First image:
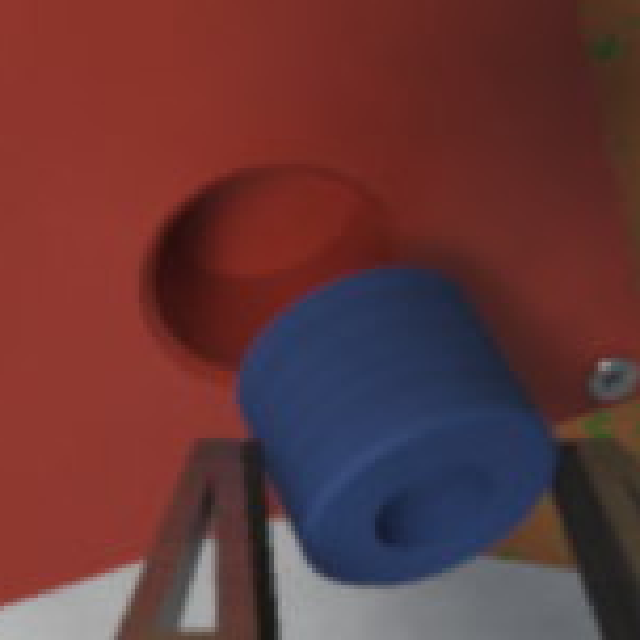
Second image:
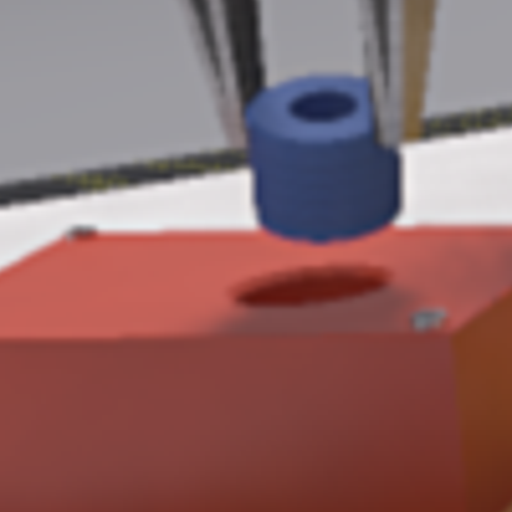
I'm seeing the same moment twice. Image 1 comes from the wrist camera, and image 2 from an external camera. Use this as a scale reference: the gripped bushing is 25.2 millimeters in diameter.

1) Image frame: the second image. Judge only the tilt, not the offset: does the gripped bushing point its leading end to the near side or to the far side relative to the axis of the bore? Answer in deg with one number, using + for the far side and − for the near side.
17.0
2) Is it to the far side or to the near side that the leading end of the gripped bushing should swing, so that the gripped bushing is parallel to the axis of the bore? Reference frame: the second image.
Near side
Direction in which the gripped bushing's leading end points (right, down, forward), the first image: [-0.29, -0.71, 0.64]
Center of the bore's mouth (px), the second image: (310, 285)
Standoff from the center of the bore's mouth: 13.9 mm
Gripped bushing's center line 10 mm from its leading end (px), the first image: (395, 436)
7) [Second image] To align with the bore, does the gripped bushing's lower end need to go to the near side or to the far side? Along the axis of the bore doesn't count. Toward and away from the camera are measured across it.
Far side
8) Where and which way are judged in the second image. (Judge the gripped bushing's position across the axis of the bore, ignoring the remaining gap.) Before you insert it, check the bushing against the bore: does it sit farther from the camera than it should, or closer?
Closer
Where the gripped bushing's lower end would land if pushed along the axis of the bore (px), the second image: (336, 288)
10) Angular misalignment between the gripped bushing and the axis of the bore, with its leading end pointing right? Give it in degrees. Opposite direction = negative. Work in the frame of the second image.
-2.0
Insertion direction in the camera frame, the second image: [0.08, 0.99, 0.13]
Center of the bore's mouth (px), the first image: (275, 284)
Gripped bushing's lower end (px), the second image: (329, 207)
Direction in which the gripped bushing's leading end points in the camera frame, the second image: [-0.01, 0.92, 0.40]
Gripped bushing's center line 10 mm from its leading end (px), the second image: (326, 153)
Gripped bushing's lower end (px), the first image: (356, 361)
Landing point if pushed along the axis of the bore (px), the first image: (334, 284)
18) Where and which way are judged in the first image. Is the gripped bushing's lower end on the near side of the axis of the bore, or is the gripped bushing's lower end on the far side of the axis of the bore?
Far side
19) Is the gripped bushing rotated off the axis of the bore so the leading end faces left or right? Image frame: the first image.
Left
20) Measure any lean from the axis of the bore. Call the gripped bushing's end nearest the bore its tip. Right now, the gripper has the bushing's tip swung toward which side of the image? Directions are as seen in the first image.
Left
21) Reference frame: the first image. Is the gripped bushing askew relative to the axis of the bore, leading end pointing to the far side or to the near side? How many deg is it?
Near side, 14.0°
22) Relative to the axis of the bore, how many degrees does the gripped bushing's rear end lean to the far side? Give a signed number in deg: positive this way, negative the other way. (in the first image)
14.0
